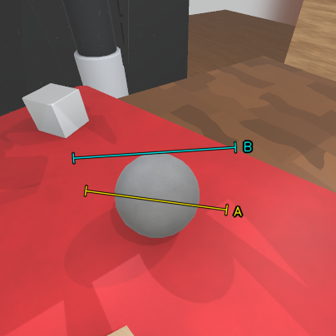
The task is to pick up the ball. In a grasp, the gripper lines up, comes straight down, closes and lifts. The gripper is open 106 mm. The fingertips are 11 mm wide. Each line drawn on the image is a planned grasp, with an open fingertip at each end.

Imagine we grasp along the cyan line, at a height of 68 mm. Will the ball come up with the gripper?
No
